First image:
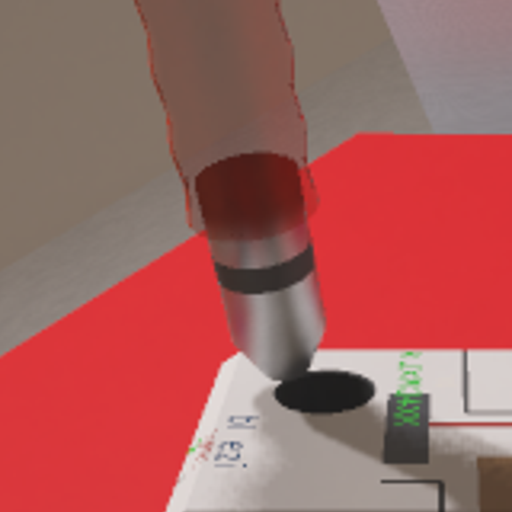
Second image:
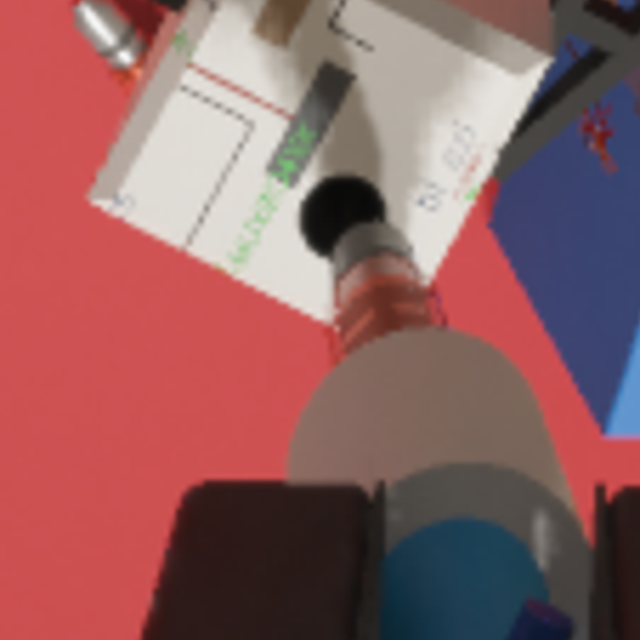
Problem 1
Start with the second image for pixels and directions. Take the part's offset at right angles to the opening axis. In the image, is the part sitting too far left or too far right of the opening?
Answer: Right
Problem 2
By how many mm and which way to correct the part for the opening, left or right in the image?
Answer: 3.0 mm left
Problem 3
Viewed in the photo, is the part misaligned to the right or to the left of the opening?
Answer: Right
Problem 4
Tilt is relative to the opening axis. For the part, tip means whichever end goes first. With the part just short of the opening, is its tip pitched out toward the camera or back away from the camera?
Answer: Back away from the camera
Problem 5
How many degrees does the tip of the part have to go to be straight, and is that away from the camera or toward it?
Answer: 8°, toward the camera
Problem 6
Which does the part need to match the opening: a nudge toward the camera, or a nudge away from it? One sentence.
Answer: It needs a nudge toward the camera.
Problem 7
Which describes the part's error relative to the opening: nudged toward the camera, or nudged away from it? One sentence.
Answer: It's nudged away from the camera.
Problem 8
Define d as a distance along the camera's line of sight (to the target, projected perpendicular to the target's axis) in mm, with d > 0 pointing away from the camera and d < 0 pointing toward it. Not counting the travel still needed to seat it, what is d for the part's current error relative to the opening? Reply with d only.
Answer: 1.6
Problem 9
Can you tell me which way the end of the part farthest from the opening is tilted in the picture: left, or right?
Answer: Right
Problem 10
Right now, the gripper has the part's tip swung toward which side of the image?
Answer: Left
